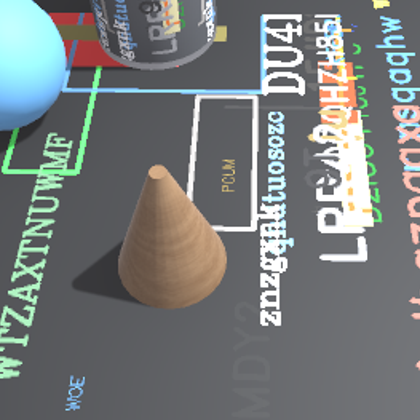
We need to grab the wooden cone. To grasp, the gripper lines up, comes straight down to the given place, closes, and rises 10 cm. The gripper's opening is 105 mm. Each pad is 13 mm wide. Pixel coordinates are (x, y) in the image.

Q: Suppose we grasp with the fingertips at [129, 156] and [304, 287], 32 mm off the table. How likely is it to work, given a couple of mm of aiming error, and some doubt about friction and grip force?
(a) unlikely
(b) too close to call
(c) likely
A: a
